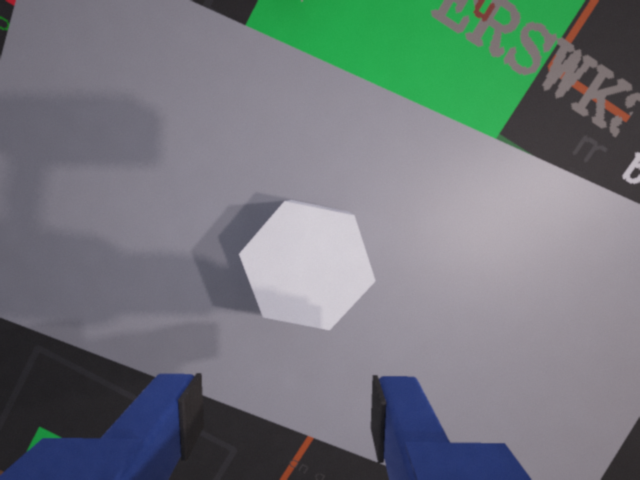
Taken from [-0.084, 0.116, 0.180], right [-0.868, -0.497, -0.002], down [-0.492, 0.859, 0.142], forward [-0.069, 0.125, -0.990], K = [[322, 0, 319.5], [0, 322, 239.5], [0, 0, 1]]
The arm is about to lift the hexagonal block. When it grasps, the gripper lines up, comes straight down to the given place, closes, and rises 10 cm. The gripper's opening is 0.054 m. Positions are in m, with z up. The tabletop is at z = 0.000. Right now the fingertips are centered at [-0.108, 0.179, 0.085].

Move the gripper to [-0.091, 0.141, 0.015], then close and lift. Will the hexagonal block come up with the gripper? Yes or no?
No

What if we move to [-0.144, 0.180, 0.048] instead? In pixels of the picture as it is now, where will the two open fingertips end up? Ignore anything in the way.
[305, 386] and [427, 387]

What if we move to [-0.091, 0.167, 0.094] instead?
[157, 361] and [347, 363]

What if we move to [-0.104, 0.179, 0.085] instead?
[194, 394] and [362, 396]
